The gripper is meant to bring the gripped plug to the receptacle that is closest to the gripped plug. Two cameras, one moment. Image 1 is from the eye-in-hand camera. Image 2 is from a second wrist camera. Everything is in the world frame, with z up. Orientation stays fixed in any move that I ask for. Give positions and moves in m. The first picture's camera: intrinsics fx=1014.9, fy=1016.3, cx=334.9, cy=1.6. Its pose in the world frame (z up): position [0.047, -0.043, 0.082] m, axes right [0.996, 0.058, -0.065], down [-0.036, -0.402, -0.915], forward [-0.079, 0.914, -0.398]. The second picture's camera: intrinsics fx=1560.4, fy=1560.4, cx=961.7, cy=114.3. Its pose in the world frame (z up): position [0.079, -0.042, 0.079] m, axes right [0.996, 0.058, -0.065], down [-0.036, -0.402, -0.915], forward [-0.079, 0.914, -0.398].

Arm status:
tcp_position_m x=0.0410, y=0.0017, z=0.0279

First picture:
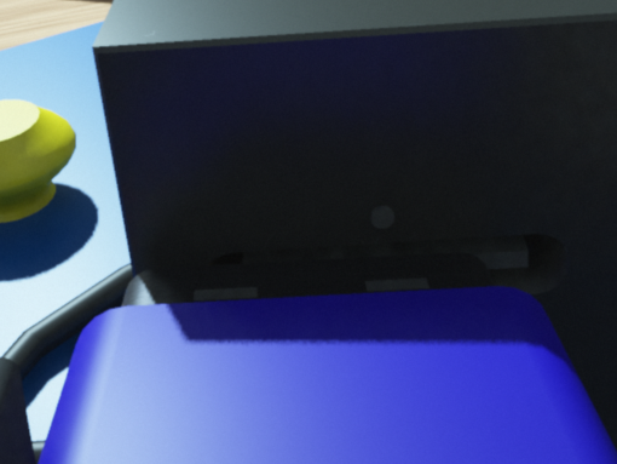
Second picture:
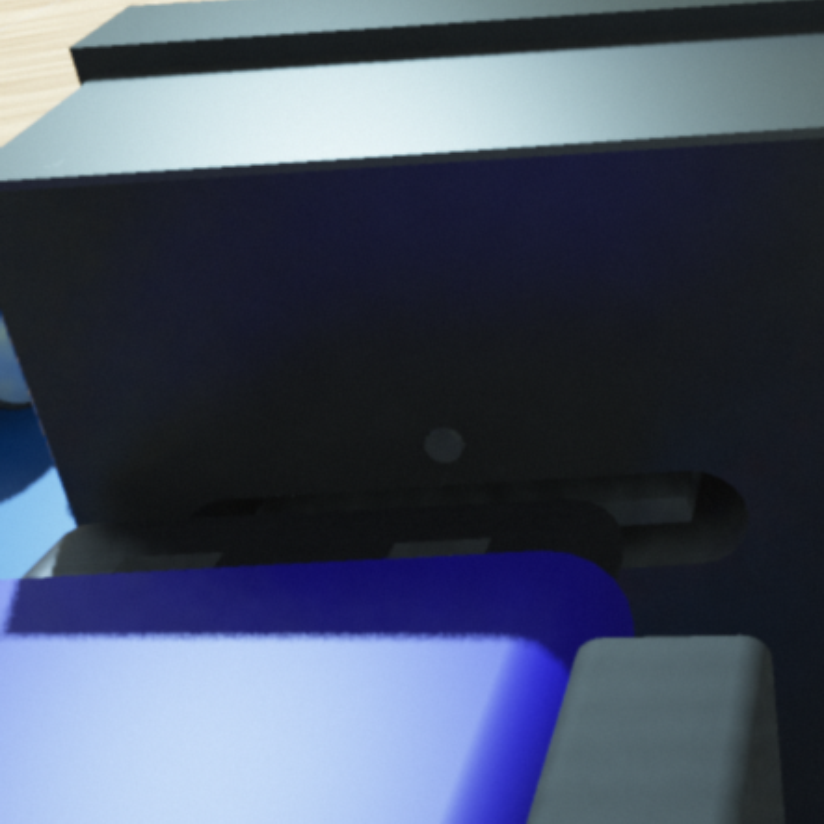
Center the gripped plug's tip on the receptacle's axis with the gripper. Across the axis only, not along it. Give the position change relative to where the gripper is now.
x=0.0065, y=0.0005, z=0.0000
